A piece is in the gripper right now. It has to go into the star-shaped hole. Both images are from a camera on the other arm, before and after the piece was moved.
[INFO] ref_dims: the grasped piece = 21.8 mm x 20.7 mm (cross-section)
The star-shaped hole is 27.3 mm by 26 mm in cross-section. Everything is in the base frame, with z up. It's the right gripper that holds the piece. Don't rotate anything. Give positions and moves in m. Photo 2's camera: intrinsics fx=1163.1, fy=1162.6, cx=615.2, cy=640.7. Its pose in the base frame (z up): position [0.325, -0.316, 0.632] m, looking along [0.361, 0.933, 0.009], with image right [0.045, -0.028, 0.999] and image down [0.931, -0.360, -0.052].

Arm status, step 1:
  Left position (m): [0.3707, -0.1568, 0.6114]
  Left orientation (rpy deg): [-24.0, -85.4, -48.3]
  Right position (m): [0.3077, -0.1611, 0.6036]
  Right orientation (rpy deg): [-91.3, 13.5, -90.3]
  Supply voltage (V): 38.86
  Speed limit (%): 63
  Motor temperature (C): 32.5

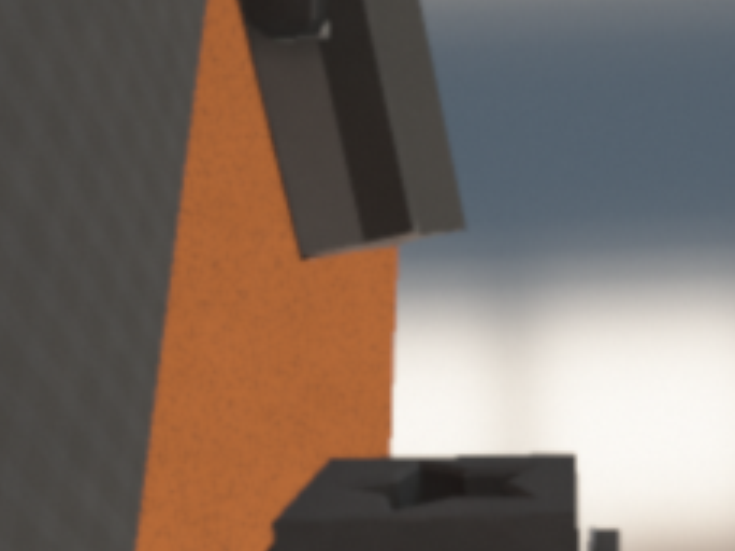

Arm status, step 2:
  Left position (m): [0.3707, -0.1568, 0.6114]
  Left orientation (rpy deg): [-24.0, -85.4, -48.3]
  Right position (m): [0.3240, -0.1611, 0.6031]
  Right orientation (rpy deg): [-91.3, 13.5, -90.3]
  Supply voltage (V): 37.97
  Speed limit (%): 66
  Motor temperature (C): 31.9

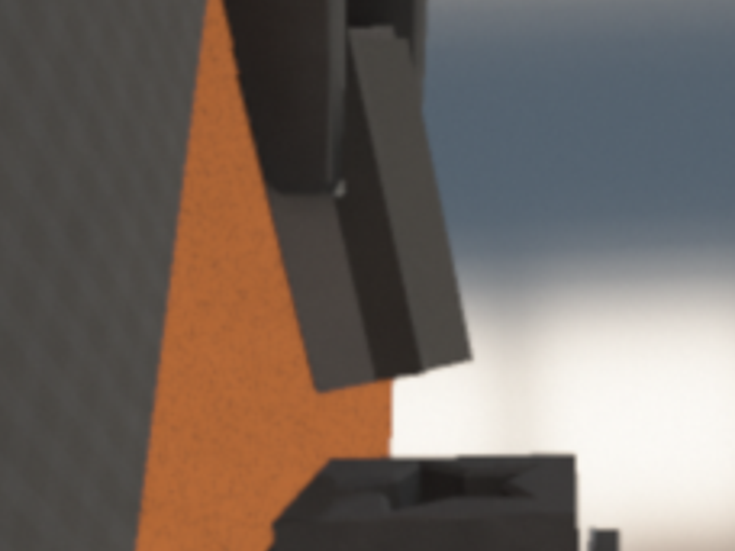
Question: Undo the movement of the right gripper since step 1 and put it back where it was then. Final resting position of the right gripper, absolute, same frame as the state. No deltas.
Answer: [0.3077, -0.1611, 0.6036]
